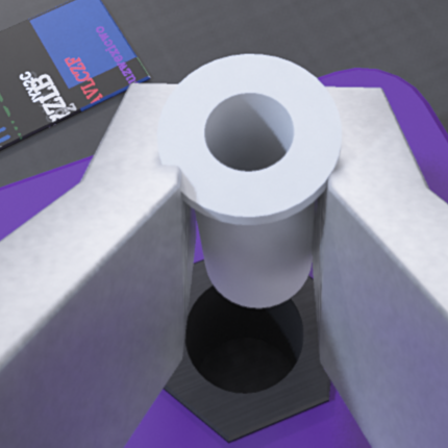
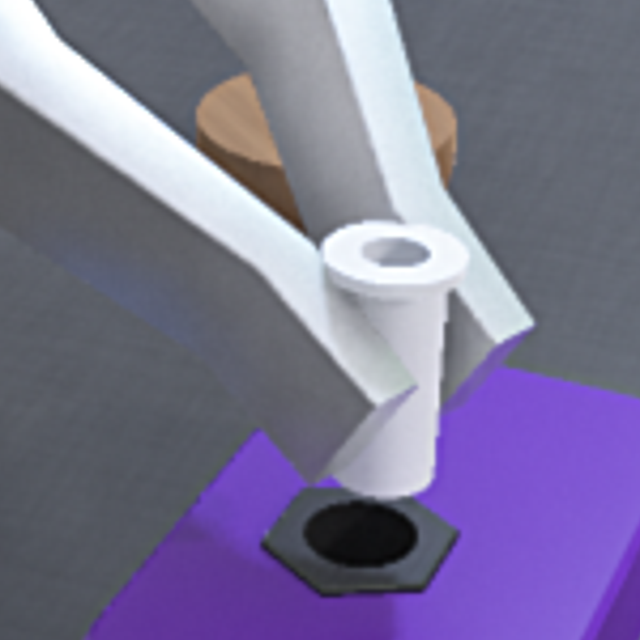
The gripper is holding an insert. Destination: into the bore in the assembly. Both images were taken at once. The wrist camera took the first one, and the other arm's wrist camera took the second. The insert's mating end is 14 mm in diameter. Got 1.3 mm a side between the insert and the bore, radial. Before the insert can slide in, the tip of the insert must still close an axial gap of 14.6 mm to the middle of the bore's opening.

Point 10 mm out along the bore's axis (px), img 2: (364, 477)
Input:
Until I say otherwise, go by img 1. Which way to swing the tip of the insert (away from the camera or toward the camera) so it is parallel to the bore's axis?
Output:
Toward
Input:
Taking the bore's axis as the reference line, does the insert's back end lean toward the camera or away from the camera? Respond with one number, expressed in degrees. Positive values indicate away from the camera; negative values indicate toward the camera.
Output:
-2
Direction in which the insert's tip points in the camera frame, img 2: [-0.03, 0.85, 0.53]
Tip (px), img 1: (258, 255)
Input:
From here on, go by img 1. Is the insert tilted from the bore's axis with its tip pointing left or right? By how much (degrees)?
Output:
Right, 2 degrees
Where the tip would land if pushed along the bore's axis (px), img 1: (258, 297)
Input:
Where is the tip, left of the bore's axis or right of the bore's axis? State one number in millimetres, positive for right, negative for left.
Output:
2.1
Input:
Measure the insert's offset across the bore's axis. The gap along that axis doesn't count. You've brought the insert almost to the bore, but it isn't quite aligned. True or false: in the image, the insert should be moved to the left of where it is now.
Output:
True
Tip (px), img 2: (382, 470)
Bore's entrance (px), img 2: (360, 534)
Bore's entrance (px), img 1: (244, 332)
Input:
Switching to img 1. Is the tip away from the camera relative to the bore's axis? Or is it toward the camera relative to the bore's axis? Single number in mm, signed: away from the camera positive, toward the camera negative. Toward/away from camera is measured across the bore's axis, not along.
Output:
5.1
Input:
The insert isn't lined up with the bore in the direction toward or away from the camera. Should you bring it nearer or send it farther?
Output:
Nearer
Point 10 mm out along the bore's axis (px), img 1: (243, 306)
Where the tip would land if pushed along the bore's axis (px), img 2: (377, 555)
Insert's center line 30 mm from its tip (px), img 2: (393, 274)
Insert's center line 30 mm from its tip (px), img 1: (250, 146)
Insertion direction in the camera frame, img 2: [-0.03, 0.82, 0.57]
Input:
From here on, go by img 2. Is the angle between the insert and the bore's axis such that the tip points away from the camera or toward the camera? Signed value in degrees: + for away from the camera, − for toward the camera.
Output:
-2
